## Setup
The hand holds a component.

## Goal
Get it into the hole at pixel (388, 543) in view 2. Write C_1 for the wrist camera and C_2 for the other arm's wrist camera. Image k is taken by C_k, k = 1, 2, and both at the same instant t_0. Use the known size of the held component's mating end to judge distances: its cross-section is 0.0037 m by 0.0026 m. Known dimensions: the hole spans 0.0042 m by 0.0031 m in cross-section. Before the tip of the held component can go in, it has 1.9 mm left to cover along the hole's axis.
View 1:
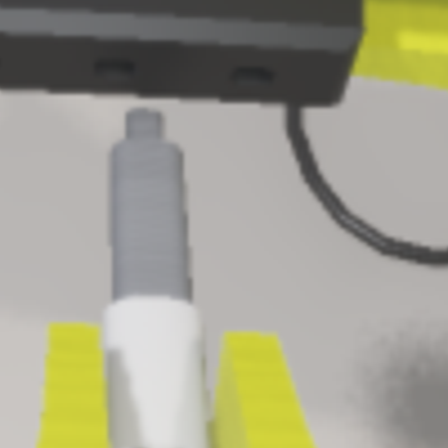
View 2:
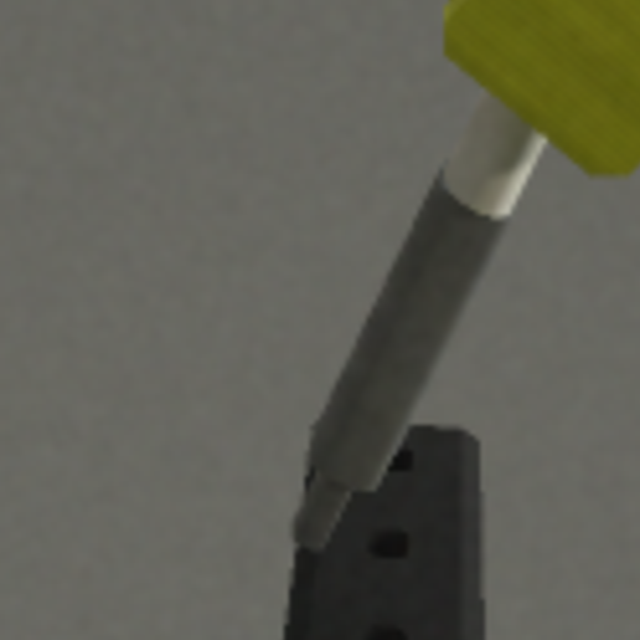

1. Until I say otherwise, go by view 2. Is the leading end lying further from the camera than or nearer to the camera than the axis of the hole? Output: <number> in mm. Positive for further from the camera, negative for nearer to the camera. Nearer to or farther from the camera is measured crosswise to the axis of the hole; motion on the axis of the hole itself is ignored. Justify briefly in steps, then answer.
View 2: leading end at [307, 535], hole at [388, 543]
View 1: leading end at [144, 117], hole at [114, 68]
Let g be the gap along the axis, d the offset away from view 2's camera, and s the offset to the right in view 2
s ≈ -5.7 mm
In view 2 it looks 0.0 mm out along the axis: 0.88 g + 0.48 d + 0.01 s = 0.0
In view 1 it looks 3.0 mm across the axis (right is positive): -1.0 d + 0.06 s = 3.0
Solving: g = 1.9 mm, d = -3.3 mm
=> -3.3
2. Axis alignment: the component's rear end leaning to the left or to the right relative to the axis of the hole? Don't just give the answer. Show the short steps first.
Leading end at [307, 535]
30 mm back along its center line: [492, 161]
If it were straight, that would be at [340, 122]
The difference has a component of 154.5 px to the right
At about 15.93 px/mm, that's 154.5 / 15.93 = 9.7 mm
Its rear end leans asin(9.7 / 30) = 19° that way, so its leading end points to the left
=> right
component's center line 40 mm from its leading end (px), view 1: [157, 418]
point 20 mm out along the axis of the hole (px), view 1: [111, 249]
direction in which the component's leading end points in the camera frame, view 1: [0.01, -0.70, 0.72]
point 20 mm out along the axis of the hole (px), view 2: [415, 283]
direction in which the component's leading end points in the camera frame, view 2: [-0.37, 0.77, 0.52]
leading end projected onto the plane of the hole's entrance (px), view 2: [305, 558]
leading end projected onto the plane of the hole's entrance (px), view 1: [144, 102]
